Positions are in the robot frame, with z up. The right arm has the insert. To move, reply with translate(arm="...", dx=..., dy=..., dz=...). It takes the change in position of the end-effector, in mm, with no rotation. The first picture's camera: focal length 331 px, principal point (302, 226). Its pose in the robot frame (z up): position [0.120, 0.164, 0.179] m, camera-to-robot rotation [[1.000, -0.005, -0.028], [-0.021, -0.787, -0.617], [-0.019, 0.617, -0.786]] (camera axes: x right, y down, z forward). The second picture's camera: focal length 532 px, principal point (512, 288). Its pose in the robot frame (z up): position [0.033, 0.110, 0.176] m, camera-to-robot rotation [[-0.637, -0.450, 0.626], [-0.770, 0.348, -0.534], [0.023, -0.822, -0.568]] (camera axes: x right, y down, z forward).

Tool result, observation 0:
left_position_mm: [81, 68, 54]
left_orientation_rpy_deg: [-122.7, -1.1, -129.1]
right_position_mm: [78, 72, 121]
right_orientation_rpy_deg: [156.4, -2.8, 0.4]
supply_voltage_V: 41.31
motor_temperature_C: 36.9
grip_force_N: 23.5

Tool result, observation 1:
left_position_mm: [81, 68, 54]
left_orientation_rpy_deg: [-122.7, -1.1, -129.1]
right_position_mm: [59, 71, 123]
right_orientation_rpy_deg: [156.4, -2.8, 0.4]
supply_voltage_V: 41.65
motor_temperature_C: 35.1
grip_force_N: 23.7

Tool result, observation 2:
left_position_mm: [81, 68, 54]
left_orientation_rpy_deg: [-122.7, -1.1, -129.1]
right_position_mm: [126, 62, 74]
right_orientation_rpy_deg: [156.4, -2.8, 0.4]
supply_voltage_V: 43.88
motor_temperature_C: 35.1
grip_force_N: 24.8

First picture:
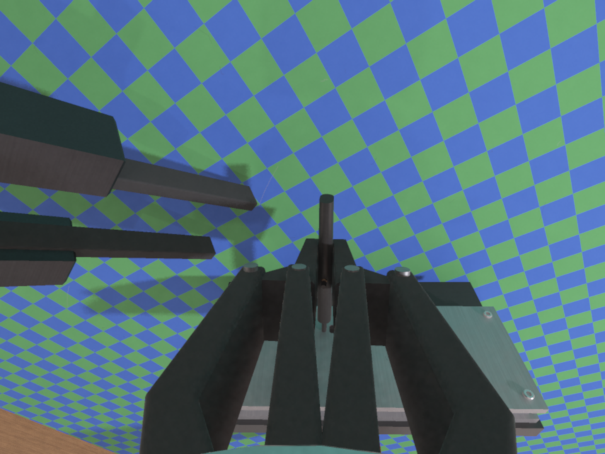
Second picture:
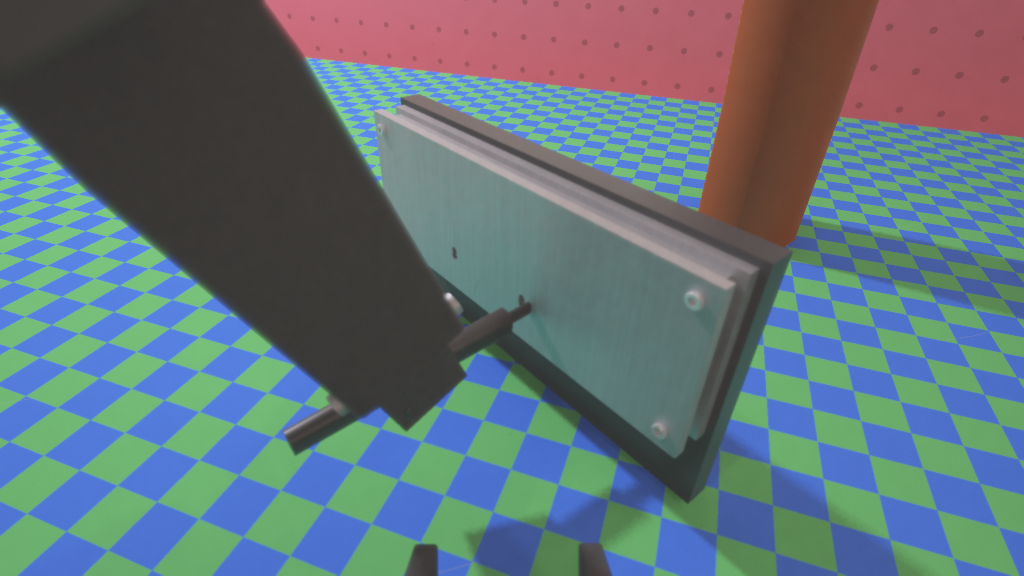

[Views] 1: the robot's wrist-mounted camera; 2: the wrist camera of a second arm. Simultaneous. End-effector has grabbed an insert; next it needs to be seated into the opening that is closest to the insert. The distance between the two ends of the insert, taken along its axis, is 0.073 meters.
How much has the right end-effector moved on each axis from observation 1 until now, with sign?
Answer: [67, -9, -49]

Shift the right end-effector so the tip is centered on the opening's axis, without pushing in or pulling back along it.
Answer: translate(arm="right", dx=4, dy=0, dz=0)

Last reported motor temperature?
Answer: 35.1 C

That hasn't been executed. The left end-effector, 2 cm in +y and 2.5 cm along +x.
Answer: translate(arm="left", dx=25, dy=20, dz=0)
